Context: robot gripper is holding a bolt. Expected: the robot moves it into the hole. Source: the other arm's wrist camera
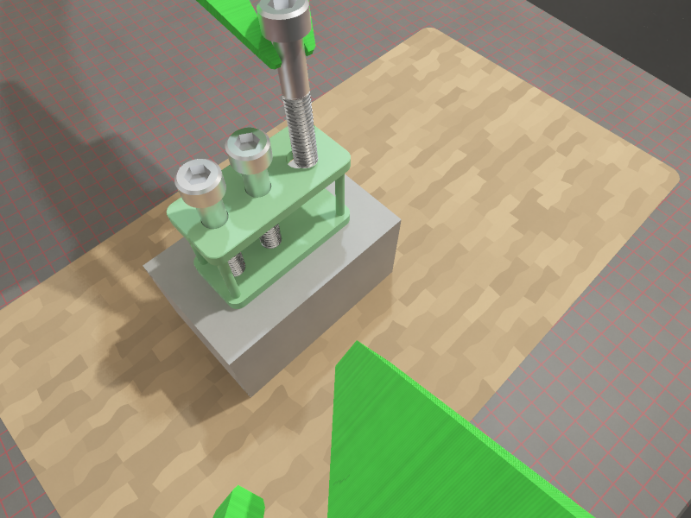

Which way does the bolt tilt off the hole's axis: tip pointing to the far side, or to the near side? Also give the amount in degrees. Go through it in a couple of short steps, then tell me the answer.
Tip at x=306, y=160
50 mm back along its center line: x=292, y=67
If it were straight, that would be at x=297, y=74
The difference has a component of 7.9 px to the far side
At about 1.71 px/mm, that's 7.9 / 1.71 = 4.6 mm
Its back end leans asin(4.6 / 50) = 5° that way, so its tip points to the near side
Final answer: 5 degrees to the near side

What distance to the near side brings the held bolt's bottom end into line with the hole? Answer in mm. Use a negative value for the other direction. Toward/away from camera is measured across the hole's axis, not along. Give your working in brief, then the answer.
Tip at x=306, y=160, hole at x=298, y=158
Gap along the axis ≈ 0.7 mm
Pushed straight in, it lands at x=306, y=161
Its miss has a component of 3.9 px to the near side
Scale that way ≈ 1.59 px/mm
Offset = 3.9 / 1.59 = 2.5 mm
Final answer: -2.5

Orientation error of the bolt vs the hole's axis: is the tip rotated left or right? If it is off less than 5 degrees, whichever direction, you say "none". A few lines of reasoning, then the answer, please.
Tip at x=306, y=160
50 mm back along its center line: x=292, y=67
If it were straight, that would be at x=297, y=74
The difference has a component of 4.4 px left
At about 2.55 px/mm, that's 4.4 / 2.55 = 1.7 mm
Its back end leans asin(1.7 / 50) = 2° that way, so its tip points right
Final answer: none
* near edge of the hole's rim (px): x=299, y=168
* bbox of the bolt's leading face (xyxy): [294, 152, 318, 169]
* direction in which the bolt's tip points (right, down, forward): [0.05, 0.57, 0.82]
